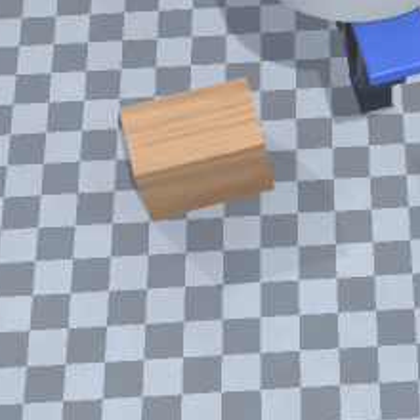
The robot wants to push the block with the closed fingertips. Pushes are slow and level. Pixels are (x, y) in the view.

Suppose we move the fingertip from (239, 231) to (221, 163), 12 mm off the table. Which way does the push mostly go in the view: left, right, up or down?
up

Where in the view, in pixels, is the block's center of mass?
(198, 149)

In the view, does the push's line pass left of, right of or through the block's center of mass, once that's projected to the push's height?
Right of it

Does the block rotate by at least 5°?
Yes
